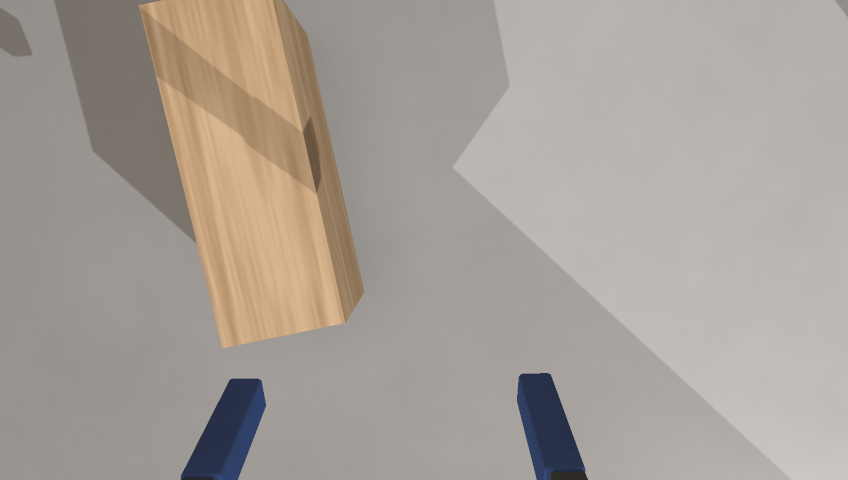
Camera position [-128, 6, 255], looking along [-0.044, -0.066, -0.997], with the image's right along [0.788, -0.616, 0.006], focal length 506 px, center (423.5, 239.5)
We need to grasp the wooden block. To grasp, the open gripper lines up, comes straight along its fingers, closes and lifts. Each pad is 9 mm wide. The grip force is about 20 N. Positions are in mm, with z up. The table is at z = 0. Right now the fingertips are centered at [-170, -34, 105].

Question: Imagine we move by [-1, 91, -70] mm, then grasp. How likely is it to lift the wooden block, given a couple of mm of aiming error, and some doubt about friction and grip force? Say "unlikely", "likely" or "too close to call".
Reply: likely

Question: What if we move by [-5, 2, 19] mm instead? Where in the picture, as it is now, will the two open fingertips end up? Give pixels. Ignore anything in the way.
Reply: [221, 424] and [509, 419]
